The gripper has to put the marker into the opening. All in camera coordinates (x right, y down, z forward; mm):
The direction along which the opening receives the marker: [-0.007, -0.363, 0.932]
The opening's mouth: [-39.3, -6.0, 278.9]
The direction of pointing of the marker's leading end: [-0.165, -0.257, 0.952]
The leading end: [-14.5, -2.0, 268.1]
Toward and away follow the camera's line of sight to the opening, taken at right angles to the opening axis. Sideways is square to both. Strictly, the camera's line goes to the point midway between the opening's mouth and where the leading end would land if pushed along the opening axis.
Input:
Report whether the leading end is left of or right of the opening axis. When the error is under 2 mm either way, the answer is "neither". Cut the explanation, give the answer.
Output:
right
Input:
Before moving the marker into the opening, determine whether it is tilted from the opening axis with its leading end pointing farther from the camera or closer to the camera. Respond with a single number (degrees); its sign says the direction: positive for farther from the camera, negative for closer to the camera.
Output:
8
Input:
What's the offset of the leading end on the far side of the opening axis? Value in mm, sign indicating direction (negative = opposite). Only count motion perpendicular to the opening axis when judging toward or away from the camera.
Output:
-6.4
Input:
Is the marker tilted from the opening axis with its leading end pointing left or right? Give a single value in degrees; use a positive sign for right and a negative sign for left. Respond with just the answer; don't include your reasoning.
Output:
-7
